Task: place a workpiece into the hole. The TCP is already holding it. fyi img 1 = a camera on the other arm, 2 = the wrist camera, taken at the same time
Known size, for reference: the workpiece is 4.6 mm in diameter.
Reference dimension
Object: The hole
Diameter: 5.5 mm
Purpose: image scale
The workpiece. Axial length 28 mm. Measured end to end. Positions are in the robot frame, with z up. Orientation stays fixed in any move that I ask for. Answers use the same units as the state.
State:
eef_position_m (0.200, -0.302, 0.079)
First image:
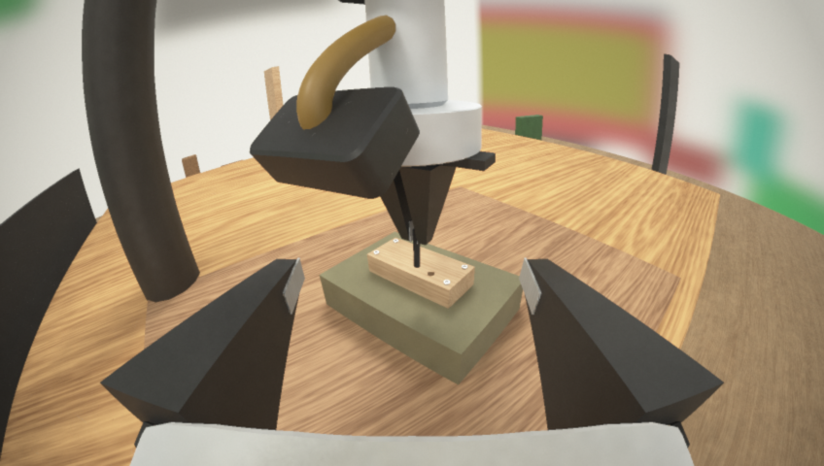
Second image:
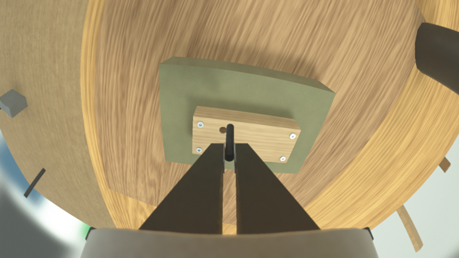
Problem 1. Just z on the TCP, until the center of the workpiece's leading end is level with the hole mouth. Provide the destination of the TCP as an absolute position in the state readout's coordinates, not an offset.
(0.200, -0.302, 0.068)
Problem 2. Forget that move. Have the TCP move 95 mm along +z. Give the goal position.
(0.200, -0.302, 0.174)
